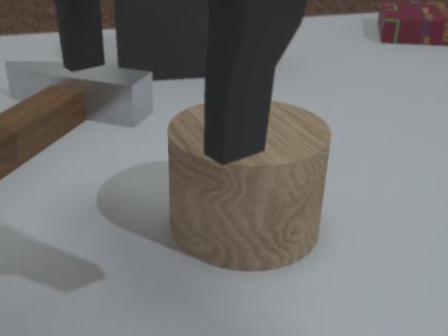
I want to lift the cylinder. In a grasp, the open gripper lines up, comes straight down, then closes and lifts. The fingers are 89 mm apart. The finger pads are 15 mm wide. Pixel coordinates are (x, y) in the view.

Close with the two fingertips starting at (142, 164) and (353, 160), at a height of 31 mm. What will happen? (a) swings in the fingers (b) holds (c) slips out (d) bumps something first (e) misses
b
